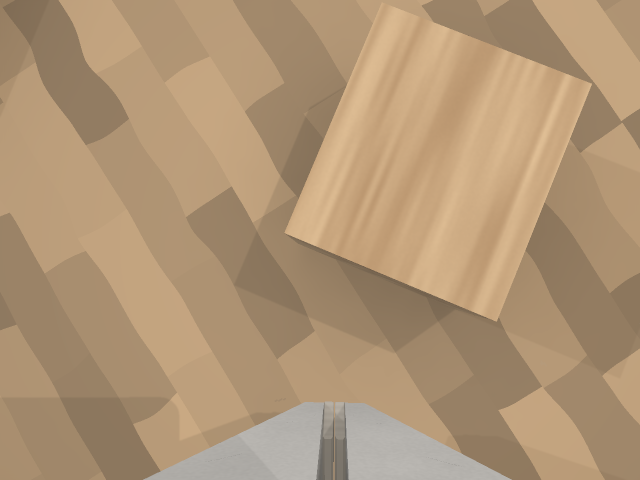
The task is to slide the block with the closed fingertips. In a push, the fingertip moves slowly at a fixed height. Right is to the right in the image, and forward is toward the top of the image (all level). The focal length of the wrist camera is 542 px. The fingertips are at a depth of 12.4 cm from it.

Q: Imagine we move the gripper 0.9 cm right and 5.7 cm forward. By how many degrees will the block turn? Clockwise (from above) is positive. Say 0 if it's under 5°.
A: 12

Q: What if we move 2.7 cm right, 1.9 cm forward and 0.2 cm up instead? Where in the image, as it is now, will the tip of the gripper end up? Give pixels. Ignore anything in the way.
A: (455, 344)
